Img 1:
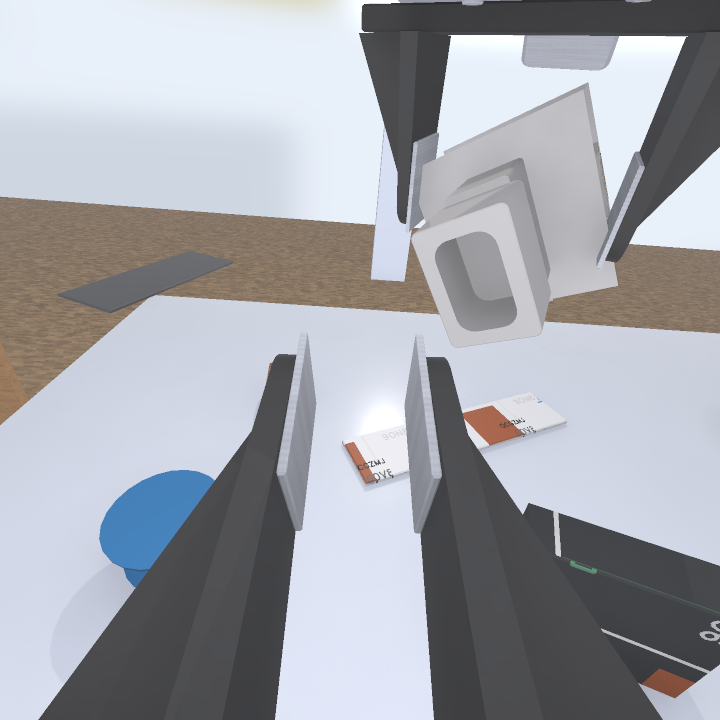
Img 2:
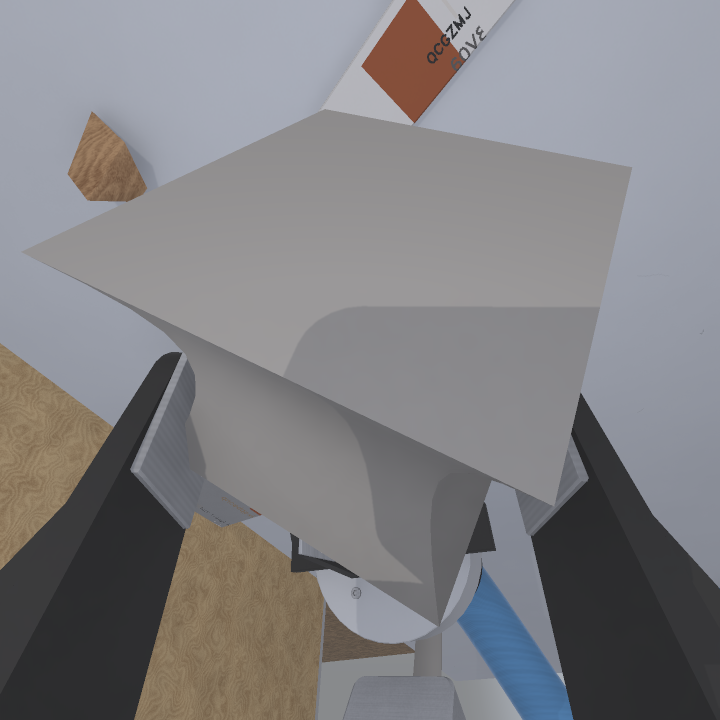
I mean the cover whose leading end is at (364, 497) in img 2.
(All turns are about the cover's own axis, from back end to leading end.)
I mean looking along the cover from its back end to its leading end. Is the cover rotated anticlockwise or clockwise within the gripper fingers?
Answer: clockwise
